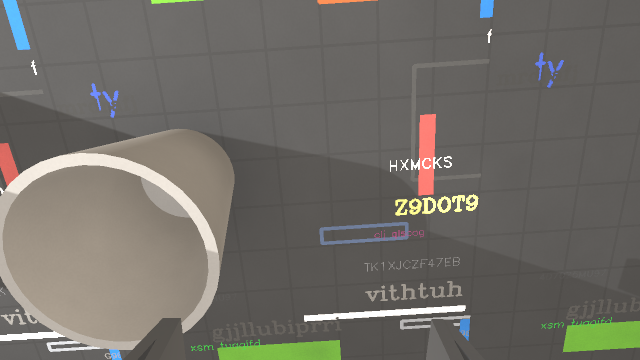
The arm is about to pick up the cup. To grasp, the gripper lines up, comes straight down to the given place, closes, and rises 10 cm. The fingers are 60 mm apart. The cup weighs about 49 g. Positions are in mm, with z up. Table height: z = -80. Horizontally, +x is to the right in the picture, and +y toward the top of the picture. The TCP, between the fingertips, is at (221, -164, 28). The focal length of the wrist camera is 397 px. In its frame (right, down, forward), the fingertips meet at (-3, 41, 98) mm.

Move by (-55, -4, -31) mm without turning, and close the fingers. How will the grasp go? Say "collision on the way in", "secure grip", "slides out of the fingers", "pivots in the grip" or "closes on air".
collision on the way in
